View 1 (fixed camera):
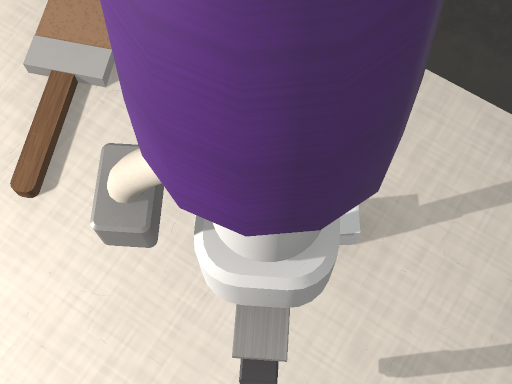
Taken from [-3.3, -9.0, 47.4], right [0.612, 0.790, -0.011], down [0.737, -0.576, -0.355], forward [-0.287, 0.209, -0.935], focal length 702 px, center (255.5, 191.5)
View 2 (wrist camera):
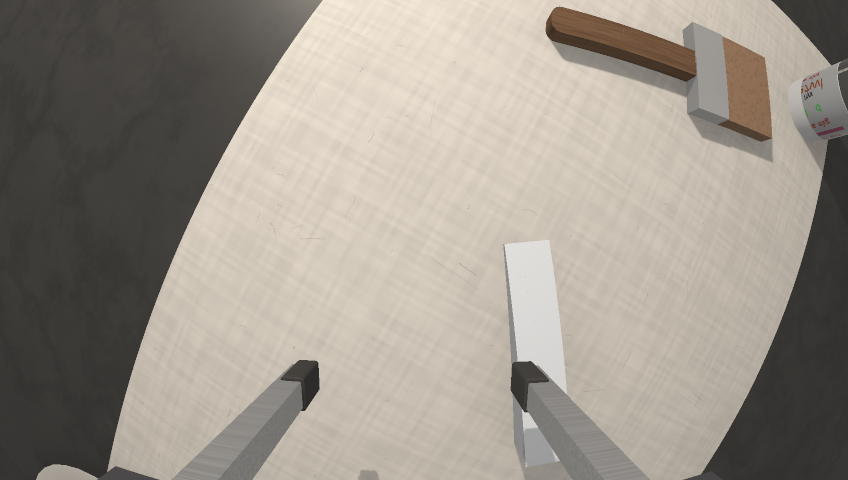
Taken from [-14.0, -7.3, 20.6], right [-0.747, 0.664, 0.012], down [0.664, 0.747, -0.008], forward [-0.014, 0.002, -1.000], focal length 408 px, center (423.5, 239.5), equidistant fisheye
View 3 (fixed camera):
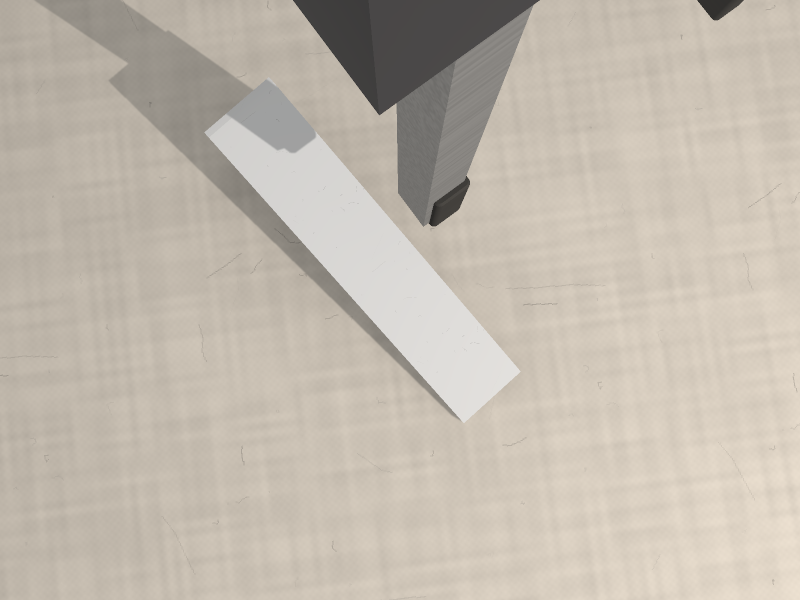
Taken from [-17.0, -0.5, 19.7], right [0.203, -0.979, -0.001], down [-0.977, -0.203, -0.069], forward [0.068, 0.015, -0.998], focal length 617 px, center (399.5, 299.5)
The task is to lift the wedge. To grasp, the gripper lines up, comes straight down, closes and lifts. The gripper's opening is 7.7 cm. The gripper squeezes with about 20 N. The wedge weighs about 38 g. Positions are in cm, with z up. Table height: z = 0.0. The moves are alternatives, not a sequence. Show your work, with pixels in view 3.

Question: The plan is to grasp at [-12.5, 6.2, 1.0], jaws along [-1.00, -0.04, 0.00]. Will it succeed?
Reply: Open fingertips: [198, 276] and [242, 36]
Their height above the table: 1.0 cm
Way in: clear.
The fingers overlap it by 1.8 cm from their tips.
They only catch its edge, so the first finger pushes it aside.
Answer: No.

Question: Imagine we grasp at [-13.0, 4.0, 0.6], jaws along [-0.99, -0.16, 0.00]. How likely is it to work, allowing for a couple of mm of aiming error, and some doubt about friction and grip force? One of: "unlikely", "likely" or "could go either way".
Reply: Open fingertips: [280, 309] and [294, 68]
Their height above the table: 0.6 cm
Way in: clear.
The fingers overlap it by 2.1 cm from their tips.
Width at the pads: 4.1 cm
Once gripped, the pads press on it about 5° from head-on.
Weight: about 38 g
Center of mass: [339, 224], 2.6 cm horizontally from the middle of where it's gripped
The pads can hold that.
Answer: likely

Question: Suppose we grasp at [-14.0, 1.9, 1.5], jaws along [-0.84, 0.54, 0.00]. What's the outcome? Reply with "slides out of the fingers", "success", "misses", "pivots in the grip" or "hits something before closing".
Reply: Open fingertips: [249, 319] and [431, 137]
Their height above the table: 1.5 cm
Way in: clear.
The fingers overlap it by 0.5 cm from their tips.
Width at the pads: 2.4 cm
Once gripped, the pads press on it head-on.
Weight: about 38 g
Center of mass: [339, 224], 0.2 cm horizontally from the middle of where it's gripped
The pads can hold that.
Answer: success

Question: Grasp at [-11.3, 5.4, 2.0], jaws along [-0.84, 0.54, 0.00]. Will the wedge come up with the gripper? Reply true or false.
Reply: Open fingertips: [149, 203] and [335, 21]
Their height above the table: 2.0 cm
Way in: clear.
The fingers overlap it by 0.8 cm from their tips.
Width at the pads: 2.3 cm
Once gripped, the pads press on it head-on.
Weight: about 38 g
Center of mass: [339, 224], 4.0 cm horizontally from the middle of where it's gripped
The pads can hold that.
Answer: true
